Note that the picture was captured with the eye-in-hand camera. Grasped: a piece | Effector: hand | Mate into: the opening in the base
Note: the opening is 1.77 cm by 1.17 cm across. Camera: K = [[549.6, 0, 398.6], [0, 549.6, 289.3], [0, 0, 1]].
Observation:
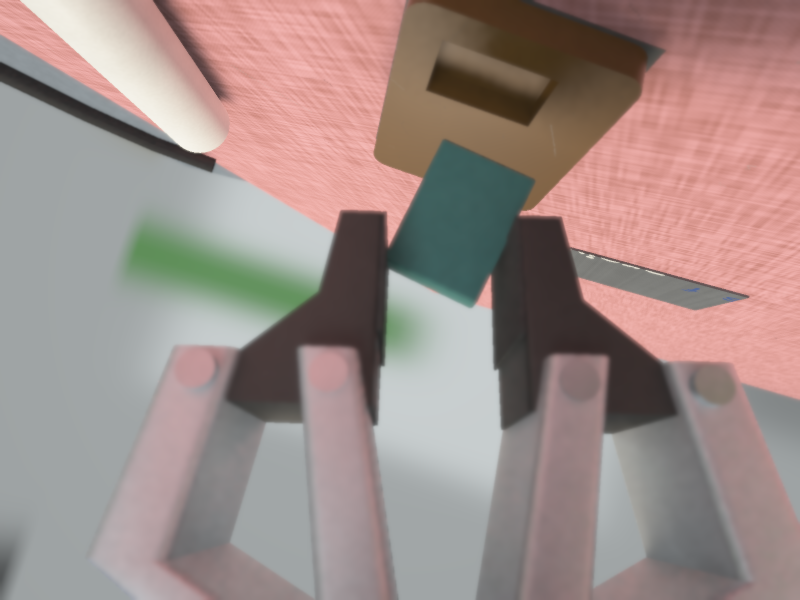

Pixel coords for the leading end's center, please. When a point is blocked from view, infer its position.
(486, 168)
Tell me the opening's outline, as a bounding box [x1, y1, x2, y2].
[425, 39, 559, 127]
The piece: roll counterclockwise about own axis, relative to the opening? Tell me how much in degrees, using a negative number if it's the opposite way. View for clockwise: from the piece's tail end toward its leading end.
+8
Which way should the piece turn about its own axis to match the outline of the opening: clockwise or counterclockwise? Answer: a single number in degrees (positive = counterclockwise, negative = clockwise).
-8
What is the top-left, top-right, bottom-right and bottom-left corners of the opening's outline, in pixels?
(442, 39), (559, 82), (528, 127), (425, 90)
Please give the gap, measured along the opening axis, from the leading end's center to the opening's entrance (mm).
10.7 mm
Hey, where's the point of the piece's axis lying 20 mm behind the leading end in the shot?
(429, 284)
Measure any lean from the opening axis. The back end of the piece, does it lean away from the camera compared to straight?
Yes
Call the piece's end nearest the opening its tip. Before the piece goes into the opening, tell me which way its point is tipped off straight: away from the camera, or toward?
Toward
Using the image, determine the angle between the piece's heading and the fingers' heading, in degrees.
28°
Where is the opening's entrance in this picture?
(488, 86)
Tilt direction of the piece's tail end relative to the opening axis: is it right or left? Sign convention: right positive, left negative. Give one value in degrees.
-10
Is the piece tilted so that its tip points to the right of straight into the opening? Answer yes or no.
yes
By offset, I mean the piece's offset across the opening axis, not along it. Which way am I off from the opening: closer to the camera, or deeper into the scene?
Deeper into the scene.
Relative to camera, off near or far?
Far
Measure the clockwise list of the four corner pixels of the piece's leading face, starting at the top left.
(443, 137), (536, 179), (526, 197), (442, 159)
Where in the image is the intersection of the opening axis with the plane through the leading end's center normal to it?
(471, 145)
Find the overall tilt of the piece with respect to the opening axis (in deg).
15°
